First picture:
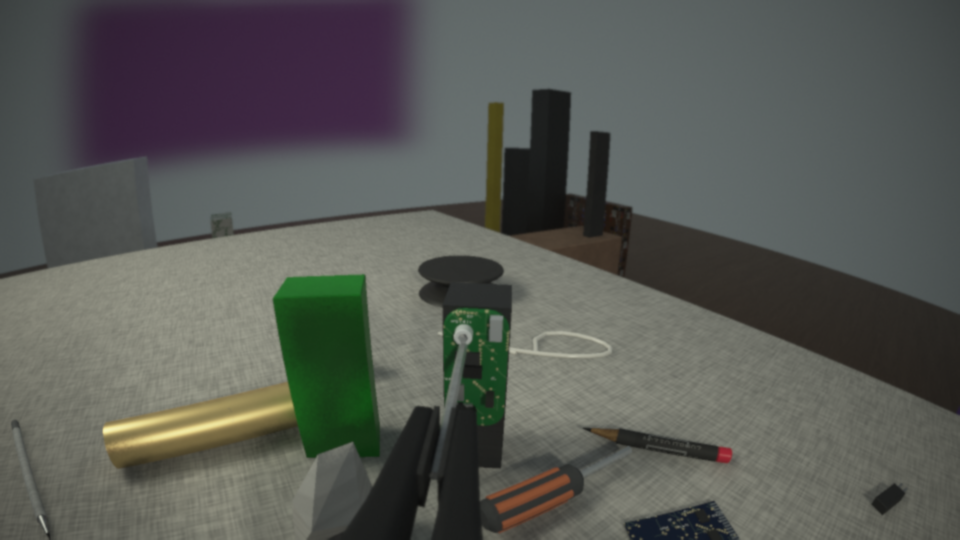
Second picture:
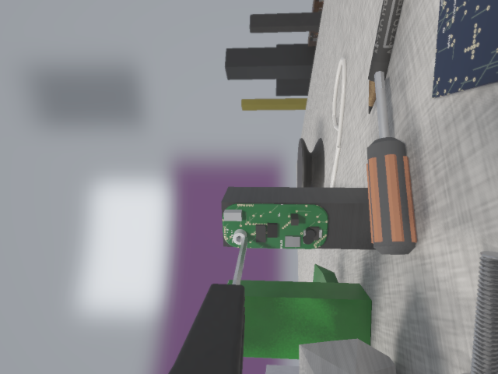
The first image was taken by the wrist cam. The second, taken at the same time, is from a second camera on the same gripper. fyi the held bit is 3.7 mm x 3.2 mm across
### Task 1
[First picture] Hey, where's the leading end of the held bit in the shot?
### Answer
(463, 345)

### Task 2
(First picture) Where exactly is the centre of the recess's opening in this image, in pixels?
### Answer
(462, 338)

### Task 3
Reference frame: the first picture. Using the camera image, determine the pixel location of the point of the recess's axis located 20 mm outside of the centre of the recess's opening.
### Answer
(457, 362)

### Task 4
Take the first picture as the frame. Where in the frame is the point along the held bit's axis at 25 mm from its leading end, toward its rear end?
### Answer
(456, 377)

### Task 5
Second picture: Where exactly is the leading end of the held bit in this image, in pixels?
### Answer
(245, 239)

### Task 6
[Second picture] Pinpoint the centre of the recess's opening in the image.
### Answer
(239, 239)

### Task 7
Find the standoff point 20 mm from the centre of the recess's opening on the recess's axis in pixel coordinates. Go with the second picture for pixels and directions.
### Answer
(235, 257)

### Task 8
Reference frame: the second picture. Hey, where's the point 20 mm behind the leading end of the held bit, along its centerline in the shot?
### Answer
(241, 257)

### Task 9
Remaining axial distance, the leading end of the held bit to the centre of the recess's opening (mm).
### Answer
0.1 mm

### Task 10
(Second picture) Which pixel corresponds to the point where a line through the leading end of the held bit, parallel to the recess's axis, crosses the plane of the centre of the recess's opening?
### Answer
(245, 238)

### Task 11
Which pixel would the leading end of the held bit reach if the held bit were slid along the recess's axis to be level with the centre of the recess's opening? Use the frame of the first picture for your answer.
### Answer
(463, 345)

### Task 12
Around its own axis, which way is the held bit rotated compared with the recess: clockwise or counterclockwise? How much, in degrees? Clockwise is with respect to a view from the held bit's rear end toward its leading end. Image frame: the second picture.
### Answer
Hard to tell from this view: somewhere between 21° clockwise and 10° counterclockwise. I'd look again from closer, or from another side.

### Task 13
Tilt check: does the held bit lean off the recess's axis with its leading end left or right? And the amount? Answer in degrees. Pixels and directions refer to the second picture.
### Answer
0°

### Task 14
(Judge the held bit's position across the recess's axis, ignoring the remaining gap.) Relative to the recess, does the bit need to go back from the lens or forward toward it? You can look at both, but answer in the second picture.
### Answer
Back from the lens, 1.0 mm.

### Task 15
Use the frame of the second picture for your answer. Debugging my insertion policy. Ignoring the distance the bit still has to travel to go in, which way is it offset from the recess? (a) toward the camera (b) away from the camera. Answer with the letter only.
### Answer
a
